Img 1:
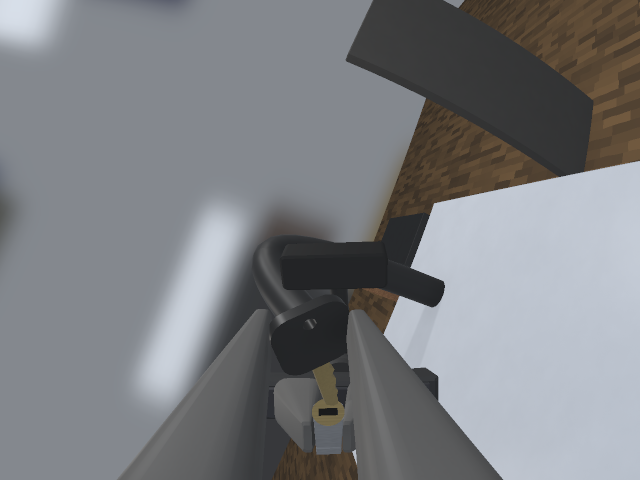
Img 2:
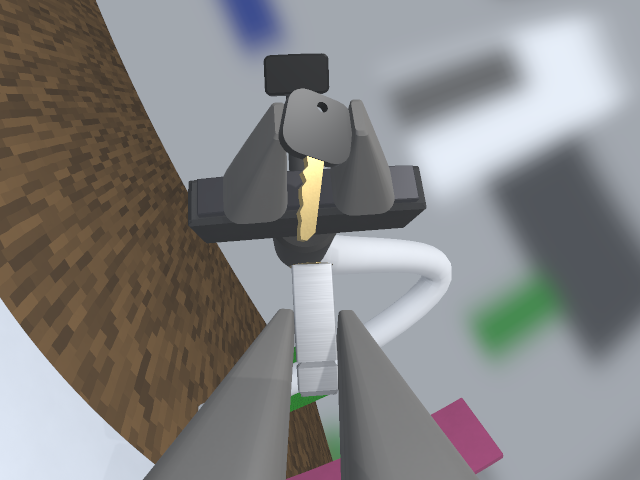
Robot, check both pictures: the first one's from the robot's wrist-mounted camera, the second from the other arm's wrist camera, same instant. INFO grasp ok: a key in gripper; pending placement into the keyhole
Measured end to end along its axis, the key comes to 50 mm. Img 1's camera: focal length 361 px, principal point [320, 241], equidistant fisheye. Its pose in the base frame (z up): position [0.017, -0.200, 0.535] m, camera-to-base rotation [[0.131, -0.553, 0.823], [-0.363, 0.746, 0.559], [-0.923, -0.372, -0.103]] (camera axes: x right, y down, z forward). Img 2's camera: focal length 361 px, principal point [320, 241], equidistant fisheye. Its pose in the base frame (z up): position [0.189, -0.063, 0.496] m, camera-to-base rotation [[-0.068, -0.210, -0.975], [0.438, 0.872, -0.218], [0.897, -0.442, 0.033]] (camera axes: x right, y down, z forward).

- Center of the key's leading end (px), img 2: [302, 240]
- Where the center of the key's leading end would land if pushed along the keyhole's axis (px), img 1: [334, 411]
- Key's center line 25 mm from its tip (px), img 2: [312, 163]
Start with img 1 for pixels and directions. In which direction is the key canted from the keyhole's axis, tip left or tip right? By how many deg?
Right, 10°
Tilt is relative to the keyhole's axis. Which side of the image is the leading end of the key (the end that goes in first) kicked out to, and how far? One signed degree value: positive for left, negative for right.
-10°
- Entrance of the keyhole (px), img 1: [328, 411]
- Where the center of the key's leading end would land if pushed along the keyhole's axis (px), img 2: [303, 266]
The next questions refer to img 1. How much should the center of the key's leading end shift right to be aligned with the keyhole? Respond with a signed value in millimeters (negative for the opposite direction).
-2
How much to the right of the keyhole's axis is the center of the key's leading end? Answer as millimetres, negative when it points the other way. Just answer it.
2
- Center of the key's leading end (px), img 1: [334, 402]
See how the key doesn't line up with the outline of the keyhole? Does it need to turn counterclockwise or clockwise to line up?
clockwise
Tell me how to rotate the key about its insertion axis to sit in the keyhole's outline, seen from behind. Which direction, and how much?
Clockwise, 23 degrees
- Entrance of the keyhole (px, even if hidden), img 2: [311, 266]
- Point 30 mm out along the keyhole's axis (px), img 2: [306, 169]
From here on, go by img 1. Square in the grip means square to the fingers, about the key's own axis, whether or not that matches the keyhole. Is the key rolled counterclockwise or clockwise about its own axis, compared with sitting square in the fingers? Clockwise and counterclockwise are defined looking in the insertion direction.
Counterclockwise
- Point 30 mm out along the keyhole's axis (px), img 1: [327, 367]
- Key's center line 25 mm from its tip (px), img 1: [321, 363]
